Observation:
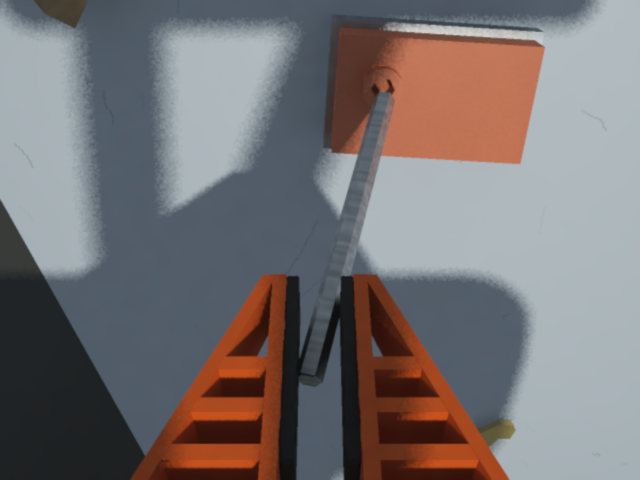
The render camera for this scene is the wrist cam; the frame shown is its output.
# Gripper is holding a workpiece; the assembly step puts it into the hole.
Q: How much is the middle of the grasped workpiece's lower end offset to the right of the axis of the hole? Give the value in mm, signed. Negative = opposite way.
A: -0.2
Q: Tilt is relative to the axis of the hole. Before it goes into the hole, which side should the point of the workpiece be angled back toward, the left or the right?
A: It should be angled back toward the left.
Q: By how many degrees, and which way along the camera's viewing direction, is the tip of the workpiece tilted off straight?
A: 20° toward the camera
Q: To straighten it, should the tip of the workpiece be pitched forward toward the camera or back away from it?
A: The tip should be pitched back away from the camera.
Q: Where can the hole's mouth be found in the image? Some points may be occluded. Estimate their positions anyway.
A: [382, 89]
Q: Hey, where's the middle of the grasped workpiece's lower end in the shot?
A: [384, 98]
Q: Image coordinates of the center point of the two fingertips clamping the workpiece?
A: [320, 294]
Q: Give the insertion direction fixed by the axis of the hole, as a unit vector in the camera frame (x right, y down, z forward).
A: [0.00, -0.46, 0.89]
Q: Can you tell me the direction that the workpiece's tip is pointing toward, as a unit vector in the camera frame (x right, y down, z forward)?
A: [0.23, -0.78, 0.58]
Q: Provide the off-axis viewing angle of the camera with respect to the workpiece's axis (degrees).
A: 42
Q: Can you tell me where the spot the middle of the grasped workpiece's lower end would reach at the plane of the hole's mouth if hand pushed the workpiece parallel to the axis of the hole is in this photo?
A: [381, 89]
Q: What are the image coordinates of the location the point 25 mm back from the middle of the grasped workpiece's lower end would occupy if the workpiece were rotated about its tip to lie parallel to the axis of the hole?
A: [397, 139]
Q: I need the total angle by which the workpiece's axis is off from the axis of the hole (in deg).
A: 29
